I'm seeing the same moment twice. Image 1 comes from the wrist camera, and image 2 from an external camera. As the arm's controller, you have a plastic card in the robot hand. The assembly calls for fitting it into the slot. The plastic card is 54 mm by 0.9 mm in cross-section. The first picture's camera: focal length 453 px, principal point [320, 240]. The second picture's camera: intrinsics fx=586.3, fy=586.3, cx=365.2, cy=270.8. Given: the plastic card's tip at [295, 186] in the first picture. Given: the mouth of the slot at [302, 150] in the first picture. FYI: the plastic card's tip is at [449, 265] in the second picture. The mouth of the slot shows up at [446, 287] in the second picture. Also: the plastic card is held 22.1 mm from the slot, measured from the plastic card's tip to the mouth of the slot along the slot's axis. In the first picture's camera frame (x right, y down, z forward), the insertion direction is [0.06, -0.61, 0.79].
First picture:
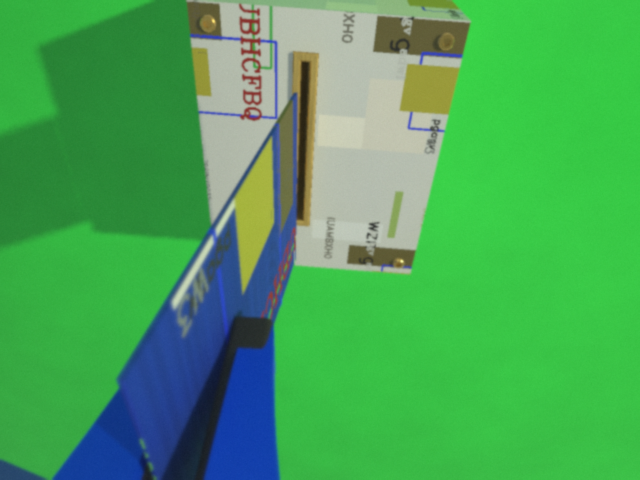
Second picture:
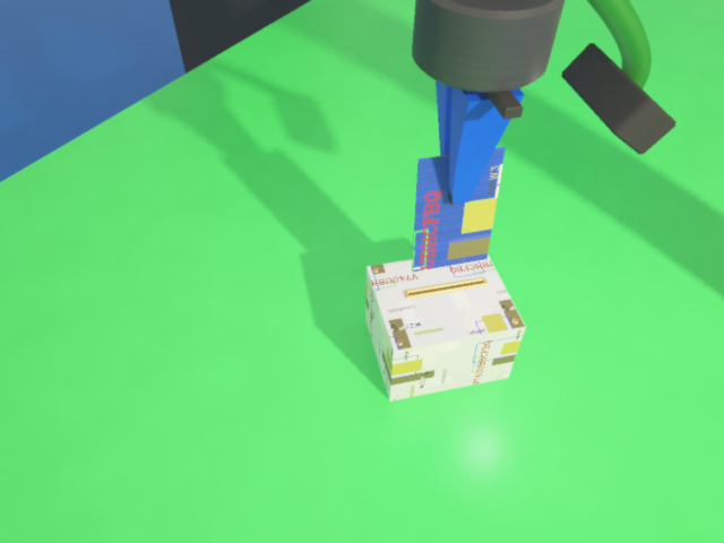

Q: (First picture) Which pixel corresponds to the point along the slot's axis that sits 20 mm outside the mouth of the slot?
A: [296, 182]
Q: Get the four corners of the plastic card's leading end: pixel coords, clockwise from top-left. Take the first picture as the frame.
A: [294, 97], [297, 97], [296, 256], [293, 255]
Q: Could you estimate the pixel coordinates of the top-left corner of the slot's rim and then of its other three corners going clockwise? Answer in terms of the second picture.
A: [407, 292], [482, 279], [484, 282], [408, 294]
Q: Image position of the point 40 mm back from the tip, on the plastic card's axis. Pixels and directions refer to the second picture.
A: [455, 217]
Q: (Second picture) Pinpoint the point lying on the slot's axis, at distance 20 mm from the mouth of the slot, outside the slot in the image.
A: [449, 267]
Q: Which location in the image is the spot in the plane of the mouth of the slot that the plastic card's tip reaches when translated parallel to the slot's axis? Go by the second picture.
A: [446, 287]
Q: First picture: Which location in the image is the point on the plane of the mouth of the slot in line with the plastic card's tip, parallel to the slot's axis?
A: [302, 151]
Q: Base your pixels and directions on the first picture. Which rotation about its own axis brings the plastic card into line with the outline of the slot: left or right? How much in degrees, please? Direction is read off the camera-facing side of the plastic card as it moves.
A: Right, 1°
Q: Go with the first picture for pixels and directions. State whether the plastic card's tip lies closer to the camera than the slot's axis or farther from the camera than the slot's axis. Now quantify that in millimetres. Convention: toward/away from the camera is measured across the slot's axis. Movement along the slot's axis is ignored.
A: Farther, 0.1 mm
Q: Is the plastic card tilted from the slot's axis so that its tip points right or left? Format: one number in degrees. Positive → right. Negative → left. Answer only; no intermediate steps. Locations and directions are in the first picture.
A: +6
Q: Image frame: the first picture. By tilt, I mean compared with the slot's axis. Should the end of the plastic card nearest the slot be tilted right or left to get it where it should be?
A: left
